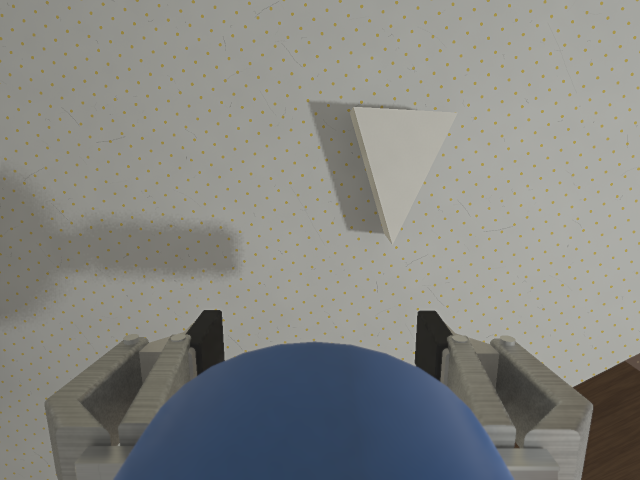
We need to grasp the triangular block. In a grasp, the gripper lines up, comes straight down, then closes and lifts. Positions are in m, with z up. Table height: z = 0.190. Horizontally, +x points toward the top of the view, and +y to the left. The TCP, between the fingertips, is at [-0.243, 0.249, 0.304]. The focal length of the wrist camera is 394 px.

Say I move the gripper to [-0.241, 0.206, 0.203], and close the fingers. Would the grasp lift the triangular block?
No.
